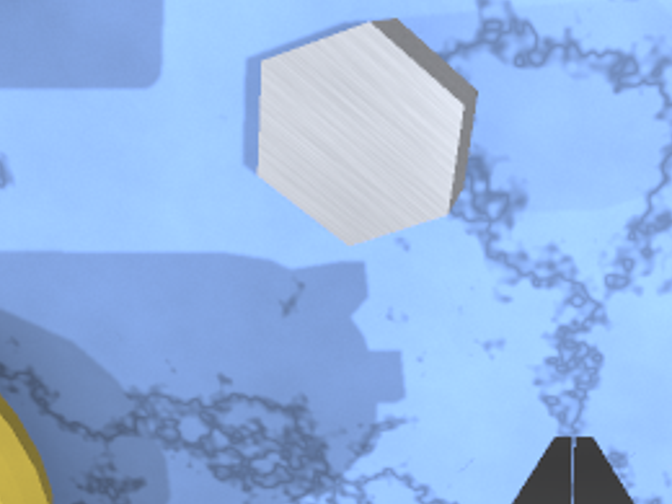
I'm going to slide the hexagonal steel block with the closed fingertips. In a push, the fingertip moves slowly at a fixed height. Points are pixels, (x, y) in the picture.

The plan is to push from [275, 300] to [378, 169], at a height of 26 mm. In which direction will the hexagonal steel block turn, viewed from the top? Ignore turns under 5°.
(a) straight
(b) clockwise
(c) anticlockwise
c
